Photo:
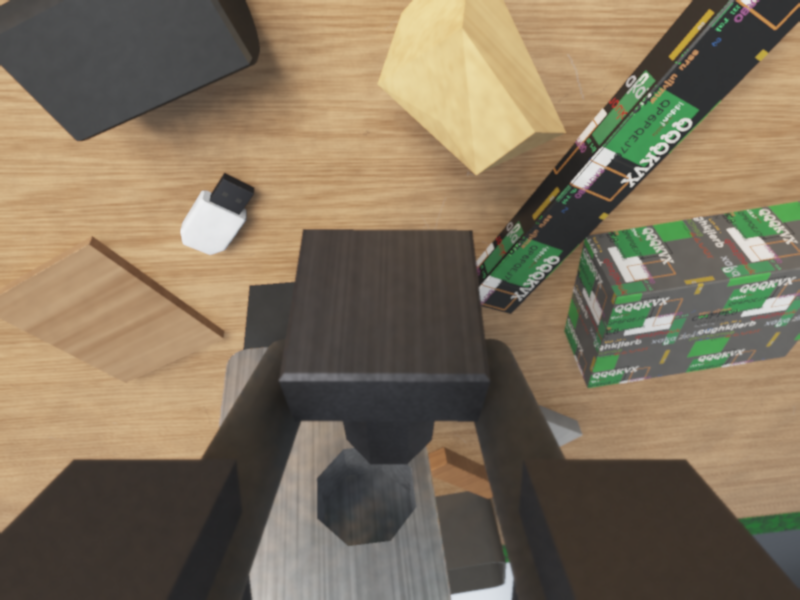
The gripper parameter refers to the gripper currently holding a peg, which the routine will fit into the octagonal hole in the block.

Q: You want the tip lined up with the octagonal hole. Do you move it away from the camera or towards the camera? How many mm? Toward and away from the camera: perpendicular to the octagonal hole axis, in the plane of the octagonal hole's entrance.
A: towards, 16.3 mm
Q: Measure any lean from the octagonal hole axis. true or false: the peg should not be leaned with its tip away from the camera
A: true
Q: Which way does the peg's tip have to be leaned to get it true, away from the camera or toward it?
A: Toward
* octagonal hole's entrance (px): x=365, y=492
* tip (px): x=389, y=422
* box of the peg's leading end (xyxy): [346, 385, 432, 464]
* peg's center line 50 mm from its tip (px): x=387, y=330
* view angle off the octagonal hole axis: 21 degrees
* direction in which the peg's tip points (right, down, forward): [-0.01, 0.60, 0.80]
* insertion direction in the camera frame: [0.00, 0.65, 0.76]
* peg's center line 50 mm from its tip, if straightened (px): x=386, y=317
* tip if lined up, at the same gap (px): x=364, y=478
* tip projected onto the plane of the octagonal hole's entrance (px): x=389, y=438
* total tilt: 4 degrees
